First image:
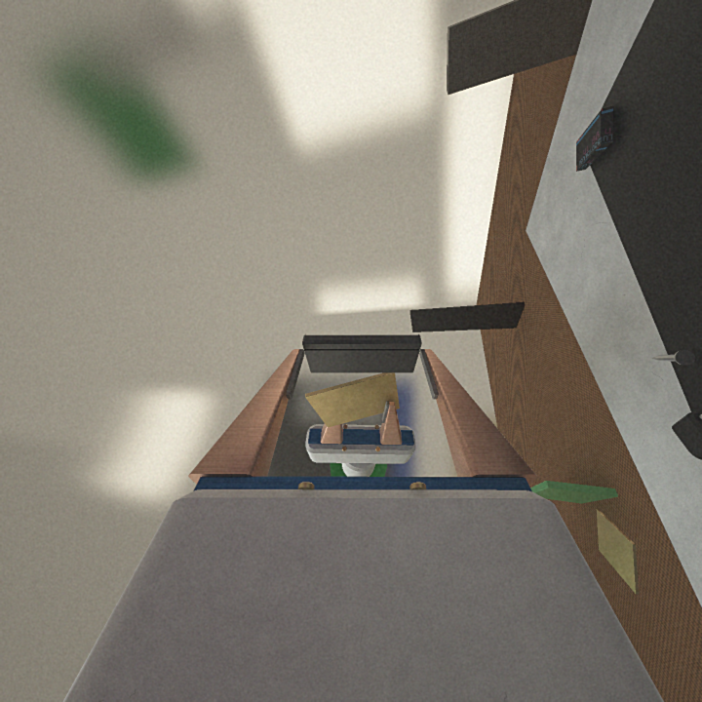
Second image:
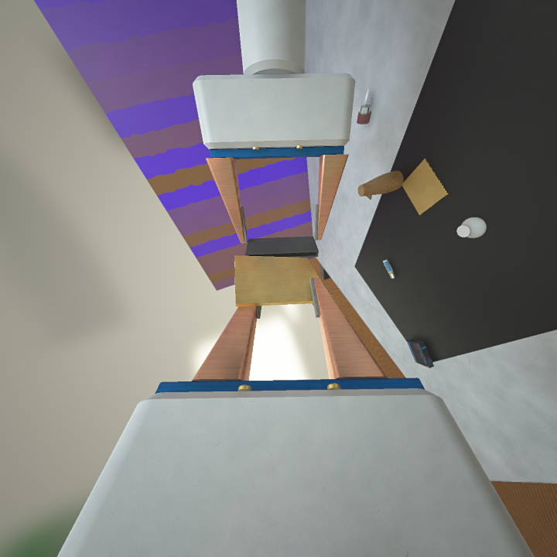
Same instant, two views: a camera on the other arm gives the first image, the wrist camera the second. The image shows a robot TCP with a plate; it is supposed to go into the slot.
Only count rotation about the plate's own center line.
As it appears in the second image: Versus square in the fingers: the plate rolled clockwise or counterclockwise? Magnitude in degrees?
Clockwise, 11°
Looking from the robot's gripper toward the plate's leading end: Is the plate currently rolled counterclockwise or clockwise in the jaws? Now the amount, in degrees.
Clockwise, 11°
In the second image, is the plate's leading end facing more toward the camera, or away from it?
Away
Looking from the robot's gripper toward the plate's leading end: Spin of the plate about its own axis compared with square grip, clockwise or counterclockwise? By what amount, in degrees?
Clockwise, 11°
